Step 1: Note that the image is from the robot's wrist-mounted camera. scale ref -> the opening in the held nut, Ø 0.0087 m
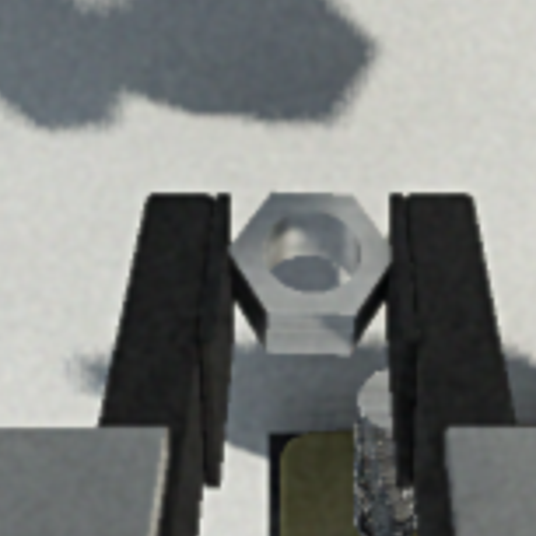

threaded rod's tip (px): (394, 399)
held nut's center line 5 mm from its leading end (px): (310, 262)
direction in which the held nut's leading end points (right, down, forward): [-0.05, 0.67, 0.74]
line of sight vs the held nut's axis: 33.4 degrees
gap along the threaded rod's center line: 23 mm
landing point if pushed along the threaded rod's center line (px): (309, 419)
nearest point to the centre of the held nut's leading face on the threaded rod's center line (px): (405, 272)
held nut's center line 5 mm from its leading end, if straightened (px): (308, 262)
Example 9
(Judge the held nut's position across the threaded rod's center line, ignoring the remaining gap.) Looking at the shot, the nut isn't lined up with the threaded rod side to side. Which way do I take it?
Right
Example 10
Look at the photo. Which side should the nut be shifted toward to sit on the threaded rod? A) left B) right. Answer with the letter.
B
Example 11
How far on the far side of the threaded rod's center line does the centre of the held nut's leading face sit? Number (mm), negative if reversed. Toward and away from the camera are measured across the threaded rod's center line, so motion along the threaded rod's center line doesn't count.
-3
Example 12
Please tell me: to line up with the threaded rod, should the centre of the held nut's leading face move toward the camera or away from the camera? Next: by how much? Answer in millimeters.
away, 3 mm
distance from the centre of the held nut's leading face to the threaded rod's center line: 9 mm
